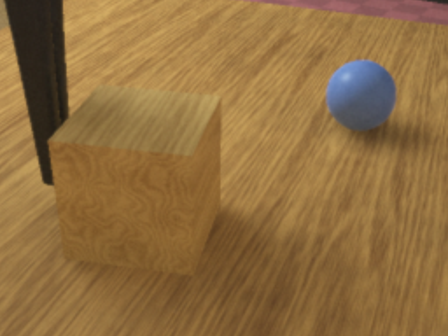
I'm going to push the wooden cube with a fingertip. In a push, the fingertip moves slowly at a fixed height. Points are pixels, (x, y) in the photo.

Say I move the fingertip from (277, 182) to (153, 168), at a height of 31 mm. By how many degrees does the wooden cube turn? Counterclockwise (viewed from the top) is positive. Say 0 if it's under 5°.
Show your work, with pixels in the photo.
In the photo, it goes mostly left.
The center of mass is at (144, 175). Projected to the push's height, it's at (143, 167).
The push's line passes through the center of mass.
Pushing left, through the center of mass, slides it with almost no turn.
Answer: 0
